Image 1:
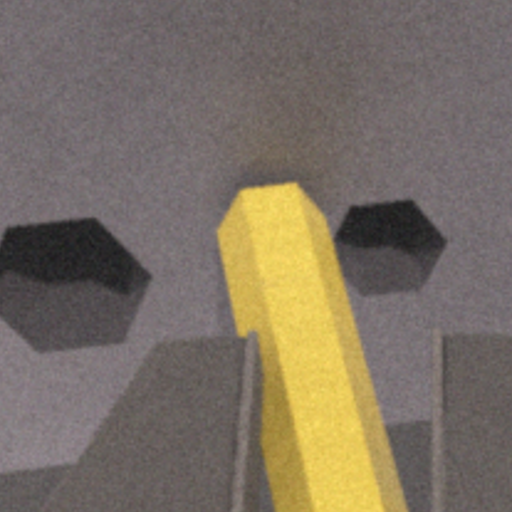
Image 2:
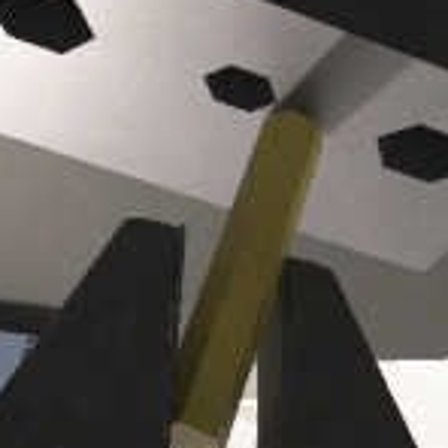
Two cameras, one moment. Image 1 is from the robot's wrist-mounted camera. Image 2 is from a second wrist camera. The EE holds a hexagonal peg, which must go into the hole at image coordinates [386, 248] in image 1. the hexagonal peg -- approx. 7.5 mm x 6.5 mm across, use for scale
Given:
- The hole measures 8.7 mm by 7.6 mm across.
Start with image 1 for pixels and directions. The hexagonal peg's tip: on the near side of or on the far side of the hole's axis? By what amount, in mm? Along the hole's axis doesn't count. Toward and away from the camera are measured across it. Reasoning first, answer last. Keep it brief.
Image 1: leading end at (271, 224), hole at (386, 248)
Image 2: leading end at (293, 133), hole at (240, 89)
Let g be the gap along the axis, d the offset away from image 1's camera, and s the offset to the right in image 1
s ≈ -7.9 mm
In image 1 it looks -2.6 mm out along the axis: 0.52 g + 0.85 d + 0.05 s = -2.6
In image 2 it looks 3.3 mm out along the axis: 0.82 g - 0.56 d - 0.11 s = 3.3
Solving: g = 0.8 mm, d = -3.1 mm
=> near side, 3.1 mm
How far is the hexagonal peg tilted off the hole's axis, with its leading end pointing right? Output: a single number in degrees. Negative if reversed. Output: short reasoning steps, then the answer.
Leading end at (271, 224)
20 mm back along its center line: (319, 422)
If it were straight, that would be at (274, 392)
The difference has a component of 41.8 px right
At about 16.58 px/mm, that's 41.8 / 16.58 = 2.5 mm
Its back end leans asin(2.5 / 20) = 7° that way, so its leading end points left
=> -7
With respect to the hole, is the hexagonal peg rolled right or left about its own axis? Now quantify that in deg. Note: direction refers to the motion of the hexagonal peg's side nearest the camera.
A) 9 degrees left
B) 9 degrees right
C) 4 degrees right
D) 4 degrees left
C
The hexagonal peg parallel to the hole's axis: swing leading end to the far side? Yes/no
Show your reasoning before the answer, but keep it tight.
If it were straight, the hexagonal peg would be seen about 30° from end-on
It's seen about 38° from end-on
Its back end leans 38 - 30 = 8° to the far side, so its leading end points to the near side
=> yes
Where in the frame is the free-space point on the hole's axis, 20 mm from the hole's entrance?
(406, 415)
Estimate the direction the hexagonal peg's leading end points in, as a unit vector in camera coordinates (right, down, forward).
[-0.23, -0.66, 0.72]
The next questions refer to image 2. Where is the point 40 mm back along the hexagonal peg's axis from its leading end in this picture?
(188, 436)
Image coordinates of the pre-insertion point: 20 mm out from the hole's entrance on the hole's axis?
(200, 246)
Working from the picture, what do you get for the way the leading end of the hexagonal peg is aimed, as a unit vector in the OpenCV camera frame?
[0.24, -0.77, 0.60]
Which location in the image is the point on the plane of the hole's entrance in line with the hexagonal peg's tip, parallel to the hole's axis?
(294, 127)
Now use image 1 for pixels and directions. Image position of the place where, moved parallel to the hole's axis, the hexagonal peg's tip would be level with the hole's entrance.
(271, 218)
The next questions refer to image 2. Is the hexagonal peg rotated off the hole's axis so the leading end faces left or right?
right
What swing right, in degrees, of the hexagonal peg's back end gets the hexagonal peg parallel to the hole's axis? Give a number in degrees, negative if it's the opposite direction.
5
